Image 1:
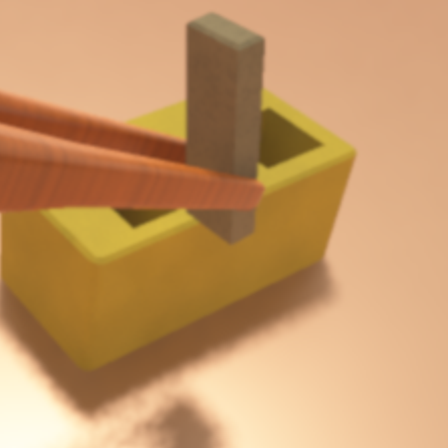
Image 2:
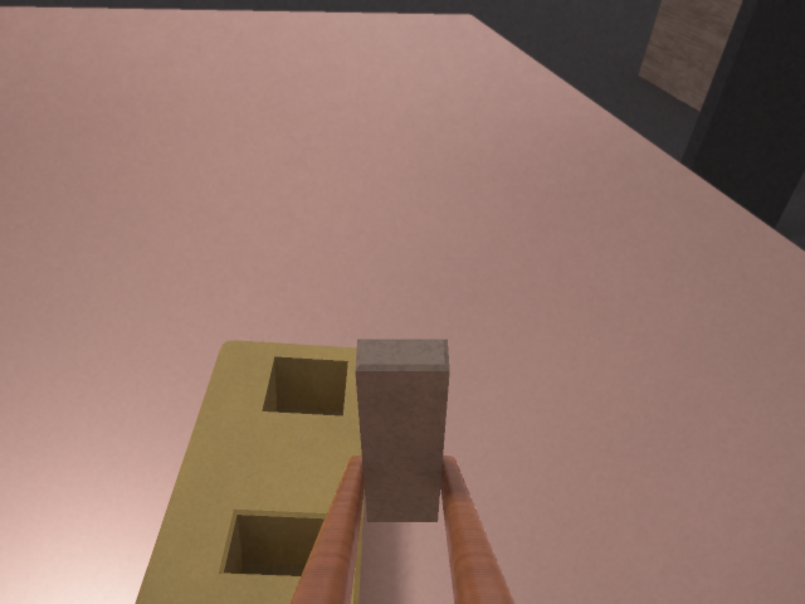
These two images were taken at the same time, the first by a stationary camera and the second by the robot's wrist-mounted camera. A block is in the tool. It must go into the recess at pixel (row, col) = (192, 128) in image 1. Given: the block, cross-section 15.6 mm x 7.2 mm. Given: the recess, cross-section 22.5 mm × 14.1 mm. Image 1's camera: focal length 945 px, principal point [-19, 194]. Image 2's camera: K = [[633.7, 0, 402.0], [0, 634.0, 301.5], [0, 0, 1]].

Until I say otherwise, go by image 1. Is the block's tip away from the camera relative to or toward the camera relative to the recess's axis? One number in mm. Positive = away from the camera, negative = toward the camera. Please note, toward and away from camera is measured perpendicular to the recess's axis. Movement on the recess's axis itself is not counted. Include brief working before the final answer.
Image 1: tip at [219, 225], recess at [128, 192]
Image 2: tip at [402, 508], recess at [281, 542]
Let g be the gap along the axis, d the offset away from image 1's camera, and s the offset to the right in image 1
s ≈ 23.1 mm
In image 1 it looks -4.9 mm out along the axis: 0.79 g + 0.62 d - 0.04 s = -4.9
In image 2 it looks 26.9 mm across the axis (right is positive): -0.55 d + 0.83 s = 26.9
Solving: g = 6.0 mm, d = -14.0 mm
So: -14.0
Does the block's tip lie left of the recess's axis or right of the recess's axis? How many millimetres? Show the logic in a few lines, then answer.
Tip at [219, 225], recess at [128, 192]
Gap along the axis ≈ 5.8 mm
Pushed straight in, it lands at [215, 243]
Its miss has a component of 94.2 px right
Scale that way ≈ 4.09 px/mm
Offset = 94.2 / 4.09 = 23.0 mm
So: Right, 23.0 mm
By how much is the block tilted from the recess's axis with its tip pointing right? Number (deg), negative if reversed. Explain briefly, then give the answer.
Tip at [219, 225]
50 mm back along its center line: [224, 39]
If it were straight, that would be at [259, 39]
The difference has a component of 34.3 px left
At about 5.02 px/mm, that's 34.3 / 5.02 = 6.8 mm
Its top leans asin(6.8 / 50) = 8° that way, so its tip points right
So: 8
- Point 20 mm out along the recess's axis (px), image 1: [136, 128]
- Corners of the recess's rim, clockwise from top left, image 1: [80, 178], [123, 161], [178, 207], [133, 226]
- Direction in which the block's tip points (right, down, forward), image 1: [0.13, 0.78, 0.61]
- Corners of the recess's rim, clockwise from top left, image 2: [236, 512], [335, 517], [330, 575], [223, 571]
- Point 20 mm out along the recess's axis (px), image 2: [279, 487]
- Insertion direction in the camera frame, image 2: [-0.09, 0.79, 0.61]
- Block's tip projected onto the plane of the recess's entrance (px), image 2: [400, 523]
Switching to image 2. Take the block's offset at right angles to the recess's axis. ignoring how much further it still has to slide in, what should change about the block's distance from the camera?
make it closer
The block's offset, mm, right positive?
26.4 mm
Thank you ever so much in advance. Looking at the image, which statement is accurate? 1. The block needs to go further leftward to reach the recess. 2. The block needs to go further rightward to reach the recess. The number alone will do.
1
